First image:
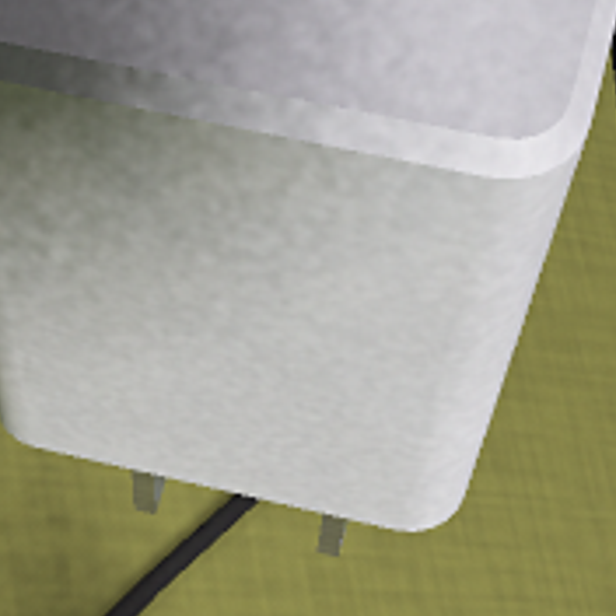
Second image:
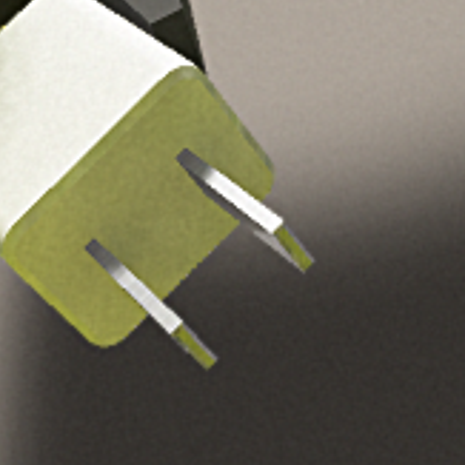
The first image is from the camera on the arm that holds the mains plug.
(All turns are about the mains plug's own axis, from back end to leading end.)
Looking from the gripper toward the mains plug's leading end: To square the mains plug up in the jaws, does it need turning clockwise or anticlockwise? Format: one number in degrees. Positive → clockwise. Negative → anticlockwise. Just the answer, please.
-17
